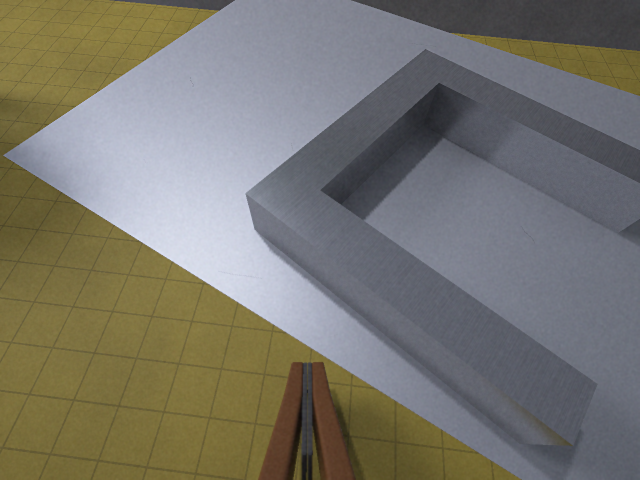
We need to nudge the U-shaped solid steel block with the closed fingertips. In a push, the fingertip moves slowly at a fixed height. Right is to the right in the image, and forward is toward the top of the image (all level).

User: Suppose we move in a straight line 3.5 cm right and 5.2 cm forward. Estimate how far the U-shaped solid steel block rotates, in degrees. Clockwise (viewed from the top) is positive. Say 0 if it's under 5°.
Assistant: 0

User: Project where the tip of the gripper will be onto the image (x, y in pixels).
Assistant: (381, 264)

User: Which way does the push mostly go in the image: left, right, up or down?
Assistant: up

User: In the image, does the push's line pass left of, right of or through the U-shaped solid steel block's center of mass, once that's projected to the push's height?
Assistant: Through it

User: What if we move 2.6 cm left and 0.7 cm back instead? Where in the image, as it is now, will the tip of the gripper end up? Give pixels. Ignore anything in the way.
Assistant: (242, 394)

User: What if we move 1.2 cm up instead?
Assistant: (307, 371)
